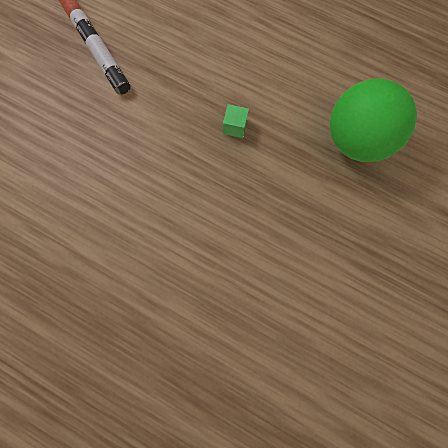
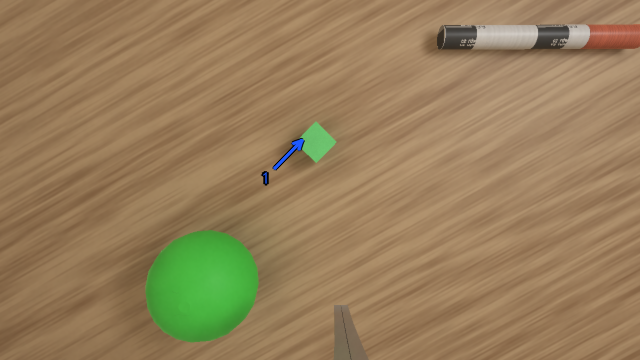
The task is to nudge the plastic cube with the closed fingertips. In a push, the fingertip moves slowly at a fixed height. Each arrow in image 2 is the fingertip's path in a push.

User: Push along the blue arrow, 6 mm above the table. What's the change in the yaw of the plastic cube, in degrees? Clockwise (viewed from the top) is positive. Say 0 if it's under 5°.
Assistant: 30
